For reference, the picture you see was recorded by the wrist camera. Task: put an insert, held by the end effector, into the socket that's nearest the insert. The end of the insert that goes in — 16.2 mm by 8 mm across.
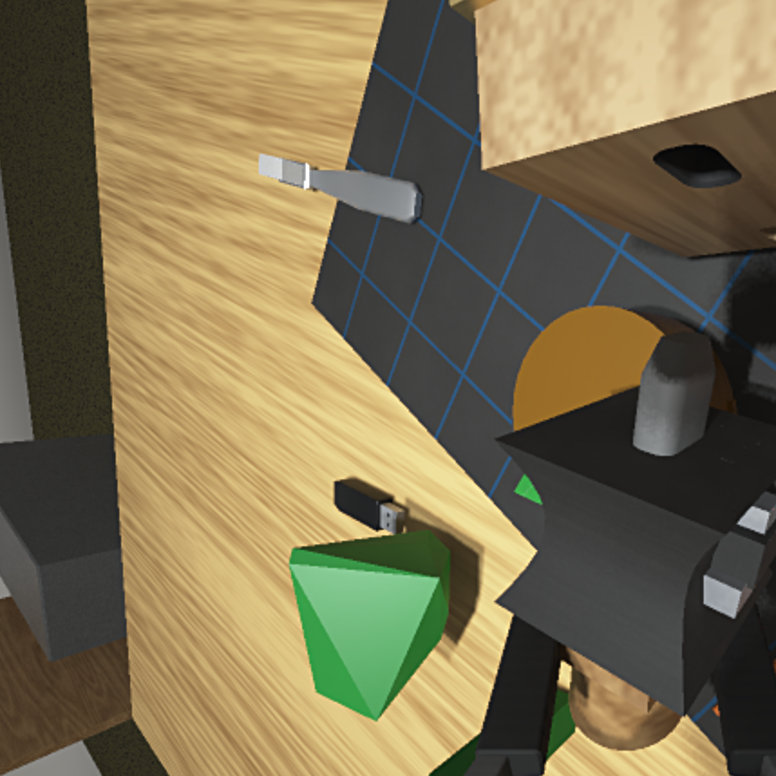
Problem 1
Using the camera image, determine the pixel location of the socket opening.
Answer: (699, 168)

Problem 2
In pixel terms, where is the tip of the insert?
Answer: (685, 337)

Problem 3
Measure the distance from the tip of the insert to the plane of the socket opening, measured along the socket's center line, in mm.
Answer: 26

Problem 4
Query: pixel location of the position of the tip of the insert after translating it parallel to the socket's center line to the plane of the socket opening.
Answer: (689, 161)

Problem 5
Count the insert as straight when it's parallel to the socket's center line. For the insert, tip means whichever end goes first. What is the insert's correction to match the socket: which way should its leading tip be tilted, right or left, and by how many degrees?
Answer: Left, 8 degrees

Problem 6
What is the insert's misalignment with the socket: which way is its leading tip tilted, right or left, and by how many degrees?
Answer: Right, 8 degrees

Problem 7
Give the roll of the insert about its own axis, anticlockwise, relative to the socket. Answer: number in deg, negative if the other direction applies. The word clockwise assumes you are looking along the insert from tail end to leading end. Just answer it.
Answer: 0

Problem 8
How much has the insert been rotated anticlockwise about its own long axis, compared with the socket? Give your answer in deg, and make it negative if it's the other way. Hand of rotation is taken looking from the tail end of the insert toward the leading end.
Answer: 0

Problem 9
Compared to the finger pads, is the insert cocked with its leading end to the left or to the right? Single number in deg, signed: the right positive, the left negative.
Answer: 7

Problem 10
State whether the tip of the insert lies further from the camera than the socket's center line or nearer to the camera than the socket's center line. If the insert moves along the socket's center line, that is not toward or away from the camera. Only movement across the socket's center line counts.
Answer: Nearer

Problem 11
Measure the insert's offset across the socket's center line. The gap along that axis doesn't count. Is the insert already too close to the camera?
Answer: Yes

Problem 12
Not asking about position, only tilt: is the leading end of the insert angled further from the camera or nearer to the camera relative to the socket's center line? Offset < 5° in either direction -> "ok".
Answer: Nearer

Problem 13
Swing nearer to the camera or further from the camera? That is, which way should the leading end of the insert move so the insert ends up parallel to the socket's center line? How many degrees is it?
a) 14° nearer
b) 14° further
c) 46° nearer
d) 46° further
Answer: b

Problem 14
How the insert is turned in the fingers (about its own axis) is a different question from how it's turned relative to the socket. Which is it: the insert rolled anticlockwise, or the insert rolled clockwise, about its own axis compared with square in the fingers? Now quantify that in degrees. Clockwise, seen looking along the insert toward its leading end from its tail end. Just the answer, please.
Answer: 32° anticlockwise

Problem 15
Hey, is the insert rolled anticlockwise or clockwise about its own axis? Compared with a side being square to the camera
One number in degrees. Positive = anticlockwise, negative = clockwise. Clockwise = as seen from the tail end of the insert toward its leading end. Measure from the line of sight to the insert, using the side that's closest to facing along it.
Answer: 25
